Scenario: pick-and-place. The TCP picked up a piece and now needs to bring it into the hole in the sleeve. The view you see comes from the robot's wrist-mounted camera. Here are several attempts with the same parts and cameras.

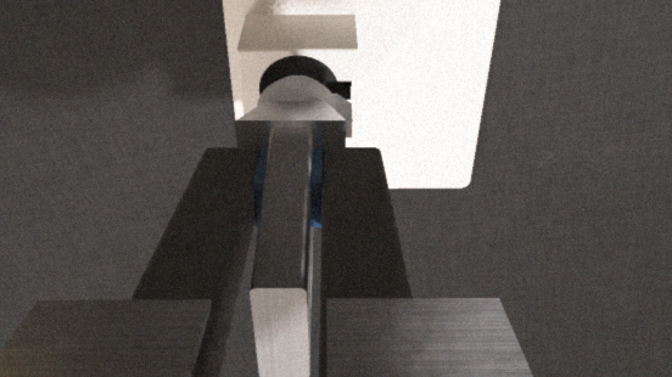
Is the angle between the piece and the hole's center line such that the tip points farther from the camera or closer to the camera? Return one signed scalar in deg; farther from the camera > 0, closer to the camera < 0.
0
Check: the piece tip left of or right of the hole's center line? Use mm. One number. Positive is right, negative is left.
0
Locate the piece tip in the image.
(298, 100)

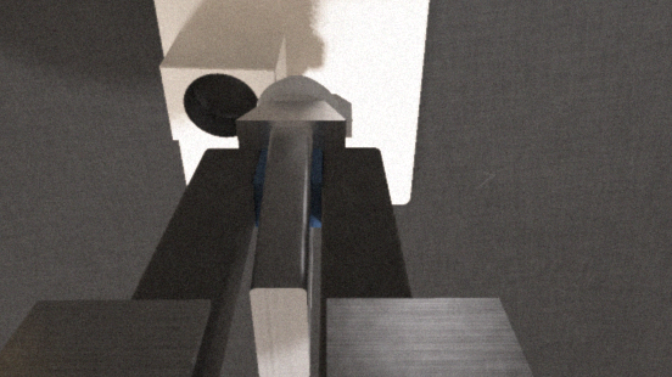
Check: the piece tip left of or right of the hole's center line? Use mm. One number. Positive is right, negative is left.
20
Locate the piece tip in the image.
(298, 100)
